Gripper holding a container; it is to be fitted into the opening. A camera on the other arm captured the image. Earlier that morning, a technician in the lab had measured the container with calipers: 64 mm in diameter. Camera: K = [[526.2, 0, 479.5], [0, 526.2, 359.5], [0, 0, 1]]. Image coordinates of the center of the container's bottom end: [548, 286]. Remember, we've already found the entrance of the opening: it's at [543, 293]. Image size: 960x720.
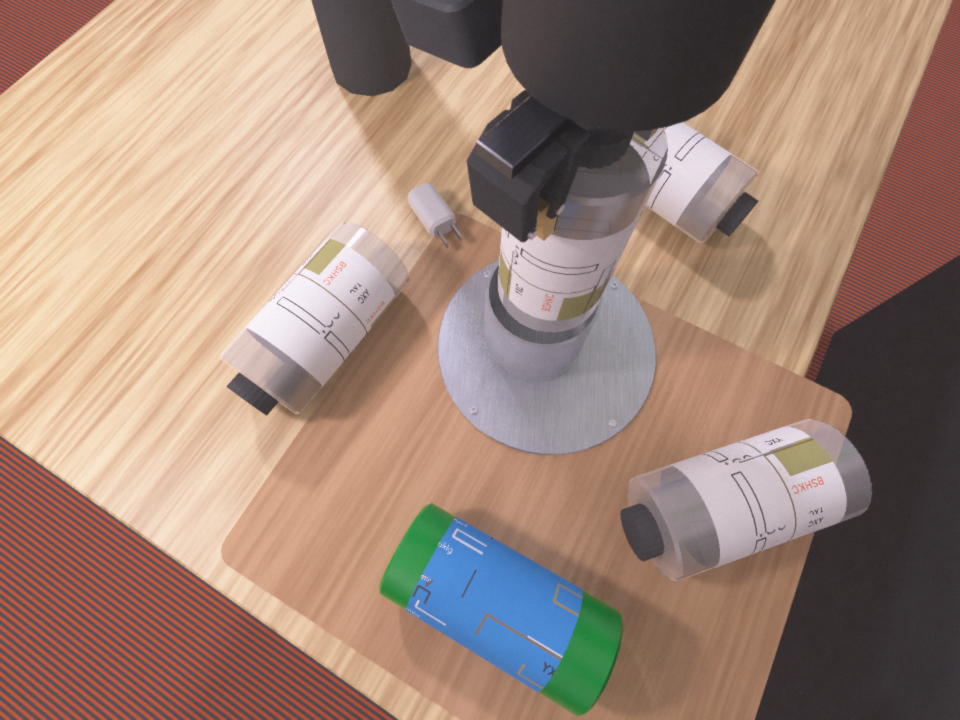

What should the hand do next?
It's lined up and straight, so push it straight in.
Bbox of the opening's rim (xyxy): [488, 245, 598, 344]
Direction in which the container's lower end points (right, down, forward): [-0.01, 0.35, 0.94]
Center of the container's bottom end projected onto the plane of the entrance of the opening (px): [546, 294]
